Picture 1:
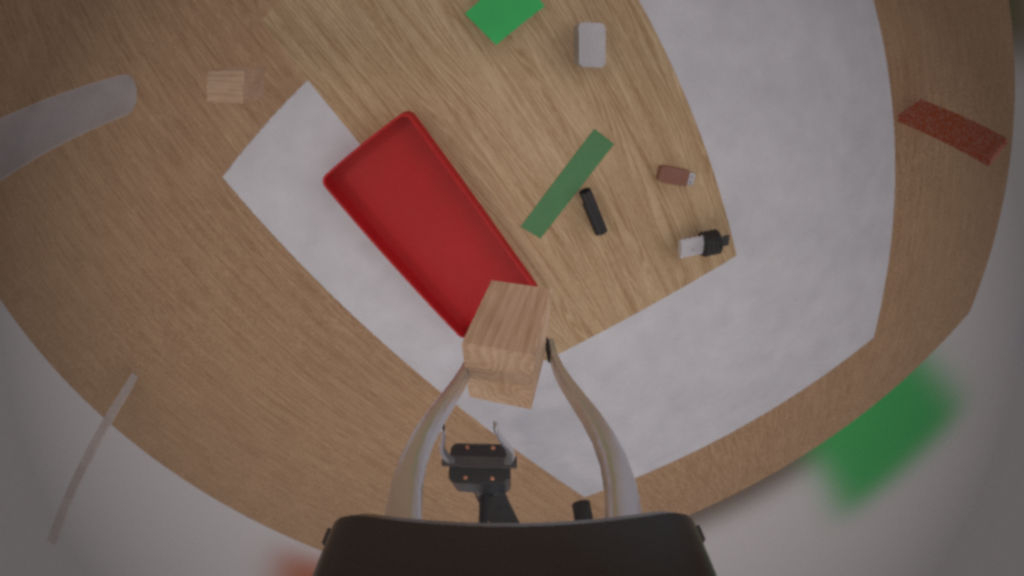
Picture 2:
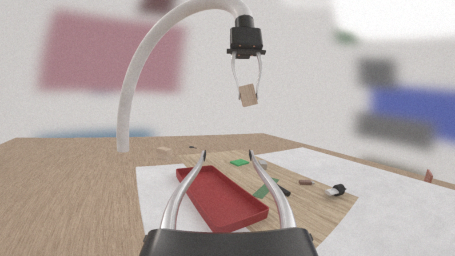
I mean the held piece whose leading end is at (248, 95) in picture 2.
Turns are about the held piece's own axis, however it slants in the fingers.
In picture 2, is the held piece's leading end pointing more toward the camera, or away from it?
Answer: Toward
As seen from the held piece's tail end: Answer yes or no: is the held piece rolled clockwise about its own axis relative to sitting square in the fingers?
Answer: Yes
